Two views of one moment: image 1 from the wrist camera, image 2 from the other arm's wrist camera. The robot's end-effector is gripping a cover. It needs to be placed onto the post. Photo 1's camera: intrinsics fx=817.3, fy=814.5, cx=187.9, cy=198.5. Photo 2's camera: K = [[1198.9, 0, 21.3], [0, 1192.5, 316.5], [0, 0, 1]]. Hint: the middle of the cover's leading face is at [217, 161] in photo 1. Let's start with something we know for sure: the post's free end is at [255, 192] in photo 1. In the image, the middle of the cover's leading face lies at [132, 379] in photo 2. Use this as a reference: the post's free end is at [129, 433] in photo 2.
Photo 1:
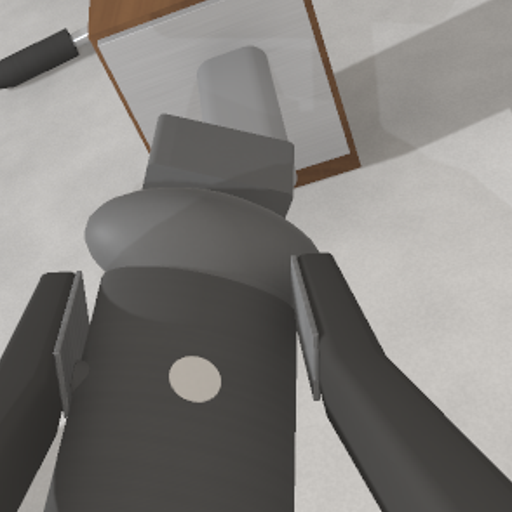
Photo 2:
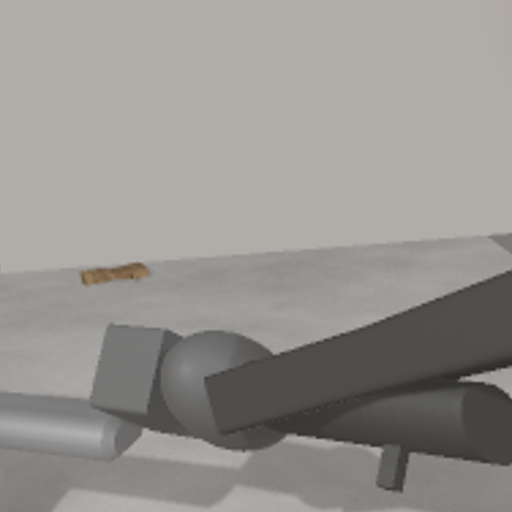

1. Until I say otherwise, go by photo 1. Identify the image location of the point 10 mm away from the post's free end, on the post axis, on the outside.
[261, 226]
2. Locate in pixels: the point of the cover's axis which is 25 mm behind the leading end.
[205, 258]
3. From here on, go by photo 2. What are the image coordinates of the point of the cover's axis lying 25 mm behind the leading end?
[237, 392]
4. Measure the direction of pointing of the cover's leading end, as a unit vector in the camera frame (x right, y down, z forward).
[-0.74, -0.07, 0.66]
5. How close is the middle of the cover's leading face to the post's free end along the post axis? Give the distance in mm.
3.9 mm
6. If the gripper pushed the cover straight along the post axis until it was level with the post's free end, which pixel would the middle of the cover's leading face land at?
[115, 378]
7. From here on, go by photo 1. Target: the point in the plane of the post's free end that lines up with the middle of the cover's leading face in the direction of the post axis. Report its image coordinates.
[215, 148]
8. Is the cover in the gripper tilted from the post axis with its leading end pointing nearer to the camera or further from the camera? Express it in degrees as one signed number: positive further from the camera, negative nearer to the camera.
0
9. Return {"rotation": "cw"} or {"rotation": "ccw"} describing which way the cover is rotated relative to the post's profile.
{"rotation": "cw"}
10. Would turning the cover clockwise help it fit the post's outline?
No.
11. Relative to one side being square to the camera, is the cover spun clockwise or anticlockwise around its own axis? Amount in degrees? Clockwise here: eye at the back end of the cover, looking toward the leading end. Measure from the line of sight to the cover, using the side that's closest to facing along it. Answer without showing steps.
7 degrees clockwise
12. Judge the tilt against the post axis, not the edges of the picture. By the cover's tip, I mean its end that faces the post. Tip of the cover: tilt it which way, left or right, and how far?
10° to the left
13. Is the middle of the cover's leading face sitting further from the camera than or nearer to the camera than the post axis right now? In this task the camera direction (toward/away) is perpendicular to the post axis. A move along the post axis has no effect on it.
nearer
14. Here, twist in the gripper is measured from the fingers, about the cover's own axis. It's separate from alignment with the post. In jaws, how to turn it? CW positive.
-16°
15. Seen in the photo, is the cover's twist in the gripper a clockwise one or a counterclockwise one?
It's a clockwise twist.
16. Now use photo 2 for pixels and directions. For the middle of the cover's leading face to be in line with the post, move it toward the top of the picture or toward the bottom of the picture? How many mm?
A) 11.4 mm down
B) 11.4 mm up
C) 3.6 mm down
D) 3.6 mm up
A
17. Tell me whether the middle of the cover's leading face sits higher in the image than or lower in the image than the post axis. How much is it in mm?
11.4 mm higher
